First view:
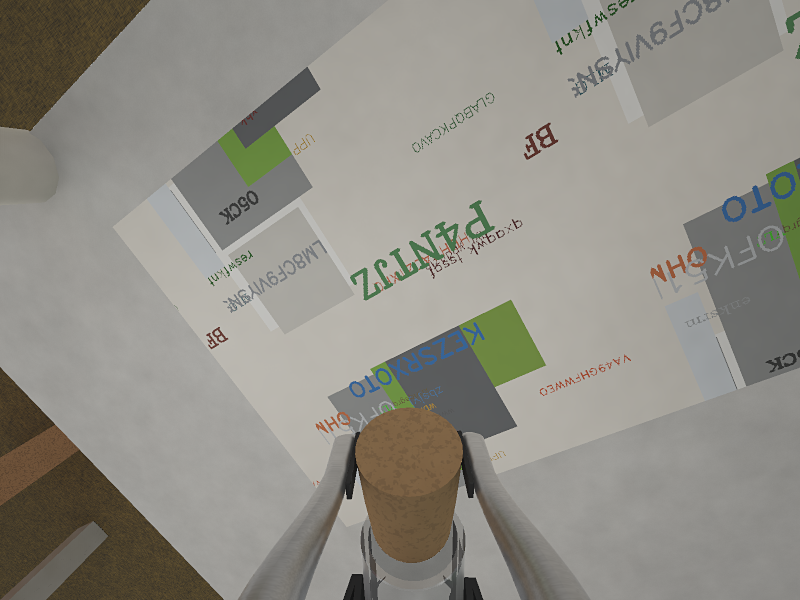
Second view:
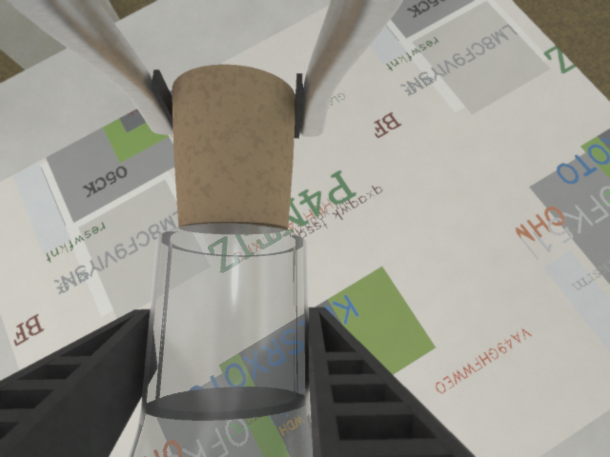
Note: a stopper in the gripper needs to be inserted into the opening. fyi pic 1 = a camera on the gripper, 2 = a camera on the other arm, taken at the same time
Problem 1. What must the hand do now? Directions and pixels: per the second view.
Swing the stopper's tail end 8° further from the camera, pivoting on its leading end. Shift the stopper 2.2 mm nearer to the camera. Then push it straight in.
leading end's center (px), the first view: [411, 518]
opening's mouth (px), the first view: [412, 532]
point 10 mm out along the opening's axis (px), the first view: [412, 512]
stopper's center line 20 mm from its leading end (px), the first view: [410, 484]
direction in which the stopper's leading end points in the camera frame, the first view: [0.03, 0.90, 0.43]
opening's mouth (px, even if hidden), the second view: [234, 243]
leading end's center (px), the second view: [234, 229]
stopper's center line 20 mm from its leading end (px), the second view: [235, 161]
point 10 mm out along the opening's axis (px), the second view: [236, 208]
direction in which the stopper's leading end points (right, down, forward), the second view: [0.01, 0.99, -0.11]
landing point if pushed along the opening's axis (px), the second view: [234, 244]
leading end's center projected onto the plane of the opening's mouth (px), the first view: [411, 527]
